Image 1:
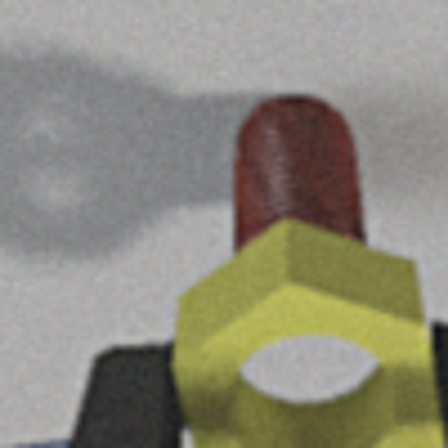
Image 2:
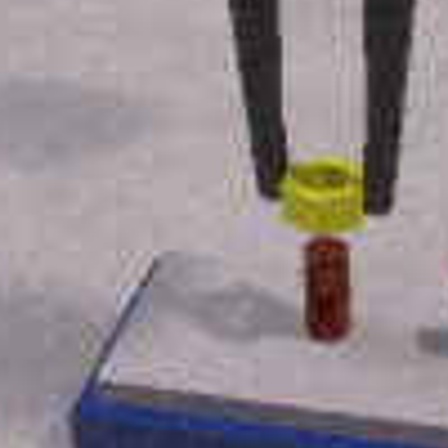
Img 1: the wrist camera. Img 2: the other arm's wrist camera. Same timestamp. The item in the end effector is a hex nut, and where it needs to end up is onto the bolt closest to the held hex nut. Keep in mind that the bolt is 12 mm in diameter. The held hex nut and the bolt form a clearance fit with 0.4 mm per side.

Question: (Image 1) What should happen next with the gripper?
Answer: It's lined up and straight, so guide it straight on.
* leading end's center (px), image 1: (306, 335)
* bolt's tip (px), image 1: (302, 275)
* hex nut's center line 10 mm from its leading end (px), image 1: (310, 404)
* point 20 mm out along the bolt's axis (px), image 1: (310, 409)
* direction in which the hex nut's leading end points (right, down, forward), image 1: [-0.03, -0.48, 0.87]
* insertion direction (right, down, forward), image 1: [-0.04, -0.49, 0.87]
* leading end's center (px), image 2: (325, 213)
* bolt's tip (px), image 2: (326, 247)
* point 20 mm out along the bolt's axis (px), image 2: (324, 177)
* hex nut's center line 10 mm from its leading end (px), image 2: (324, 178)
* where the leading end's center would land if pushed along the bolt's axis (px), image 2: (326, 247)
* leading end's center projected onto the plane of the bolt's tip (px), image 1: (303, 274)

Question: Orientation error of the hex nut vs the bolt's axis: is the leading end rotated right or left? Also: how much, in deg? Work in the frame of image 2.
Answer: left, 0.1 deg
